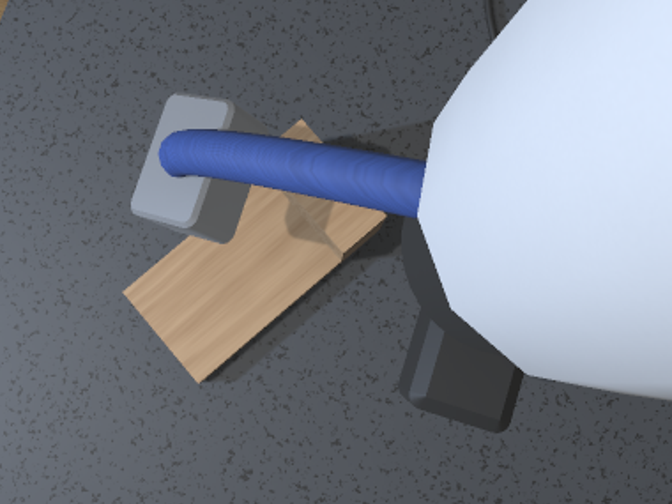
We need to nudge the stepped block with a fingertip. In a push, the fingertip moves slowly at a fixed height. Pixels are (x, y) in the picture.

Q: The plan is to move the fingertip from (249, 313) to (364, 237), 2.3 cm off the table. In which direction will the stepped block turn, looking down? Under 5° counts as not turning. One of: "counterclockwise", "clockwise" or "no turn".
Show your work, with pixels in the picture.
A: In the picture, it goes mostly right.
The center of mass is at (281, 232).
The push's line passes below the center of mass.
Pushing right, below the center of mass, turns it counterclockwise.
Answer: counterclockwise
